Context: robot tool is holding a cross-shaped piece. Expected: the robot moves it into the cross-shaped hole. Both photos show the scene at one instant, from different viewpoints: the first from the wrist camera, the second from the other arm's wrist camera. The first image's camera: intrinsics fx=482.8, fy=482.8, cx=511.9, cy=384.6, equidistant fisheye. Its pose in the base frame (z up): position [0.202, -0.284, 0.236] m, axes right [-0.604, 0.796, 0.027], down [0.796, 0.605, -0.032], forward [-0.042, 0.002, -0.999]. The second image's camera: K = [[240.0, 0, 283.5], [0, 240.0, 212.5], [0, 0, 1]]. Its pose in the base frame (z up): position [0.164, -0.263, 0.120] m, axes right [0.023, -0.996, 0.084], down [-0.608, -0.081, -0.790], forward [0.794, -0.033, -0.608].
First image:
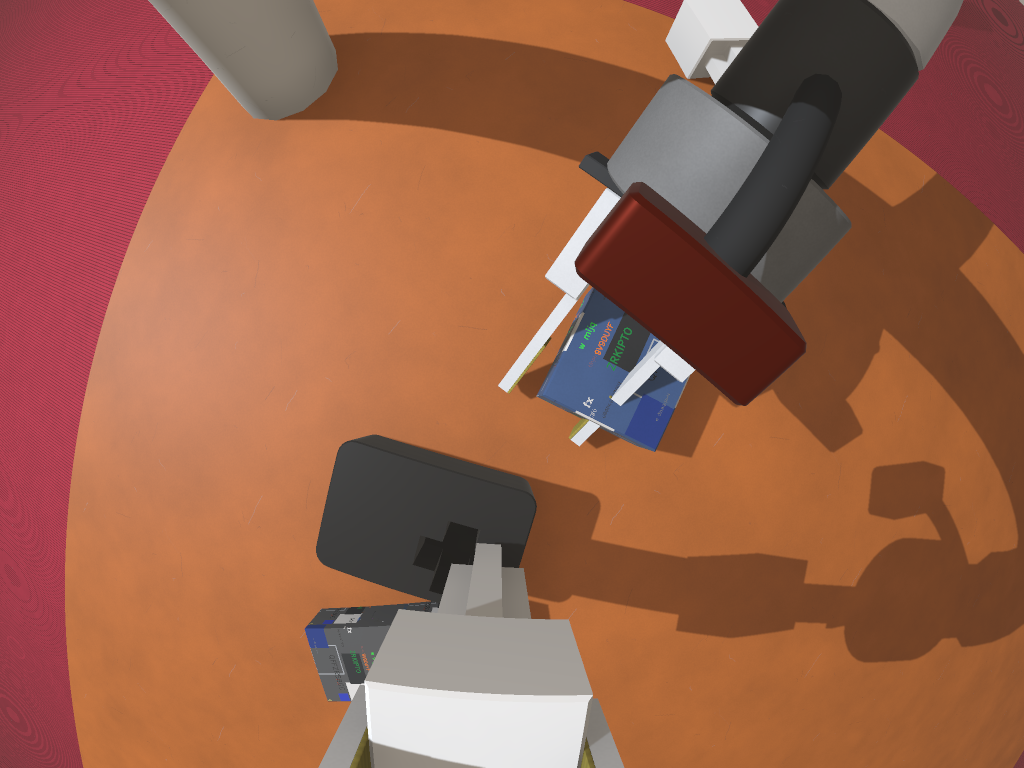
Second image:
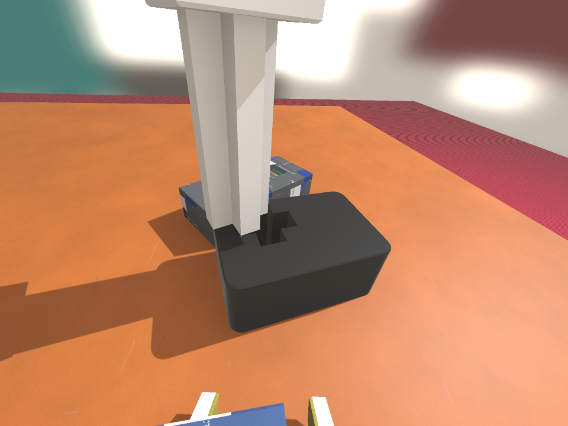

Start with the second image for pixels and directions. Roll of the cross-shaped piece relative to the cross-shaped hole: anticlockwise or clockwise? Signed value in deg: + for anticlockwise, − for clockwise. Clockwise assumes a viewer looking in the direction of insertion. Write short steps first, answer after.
Across its leading end, its midline runs from (209, 223) to (263, 207)
Matched to the cross-shaped hole, that would run from (208, 219) to (265, 211)
So it's rolled about 12° anticlockwise
Final answer: 12
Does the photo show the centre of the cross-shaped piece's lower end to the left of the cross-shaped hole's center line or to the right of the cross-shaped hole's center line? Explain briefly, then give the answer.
Leading end at (238, 215), cross-shaped hole at (264, 222)
Gap along the axis ≈ 8.1 mm
Pushed straight in, it lands at (238, 226)
Its miss has a component of 26.4 px to the left
Scale that way ≈ 1.78 px/mm
Offset = 26.4 / 1.78 = 14.8 mm
Final answer: Left
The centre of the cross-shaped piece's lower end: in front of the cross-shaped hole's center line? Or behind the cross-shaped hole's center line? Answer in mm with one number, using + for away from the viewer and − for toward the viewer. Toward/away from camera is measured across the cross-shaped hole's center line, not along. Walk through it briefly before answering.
The second image: leading end at (238, 215), cross-shaped hole at (264, 222)
The first image: leading end at (486, 577), cross-shaped hole at (454, 561)
Let g be the gap along the axis, d the offset away from the second image's camera, and s the offset to the right in the second image
s ≈ -14.9 mm
In the second image it looks 3.3 mm out along the axis: 0.77 g + 0.64 d + 0.04 s = 3.3
In the first image it looks 3.0 mm out along the axis: 0.34 g + 0.91 d - 0.23 s = 3.0
Solving: g = 7.9 mm, d = -3.4 mm
Final answer: -3.4
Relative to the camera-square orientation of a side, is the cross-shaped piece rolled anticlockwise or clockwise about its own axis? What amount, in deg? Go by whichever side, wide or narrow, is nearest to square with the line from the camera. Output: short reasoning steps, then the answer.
Across its leading end, its midline runs from (209, 223) to (263, 207)
Square to the camera, that would run from (208, 216) to (266, 214)
So it's rolled about 22° anticlockwise
Final answer: Anticlockwise, 22°
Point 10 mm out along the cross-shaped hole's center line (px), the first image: (452, 568)
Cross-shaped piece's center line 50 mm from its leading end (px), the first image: (483, 629)
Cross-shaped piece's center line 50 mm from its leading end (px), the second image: (234, 119)
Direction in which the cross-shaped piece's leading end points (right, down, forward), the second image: [-0.08, 0.79, 0.61]
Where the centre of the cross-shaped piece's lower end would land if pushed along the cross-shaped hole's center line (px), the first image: (487, 570)
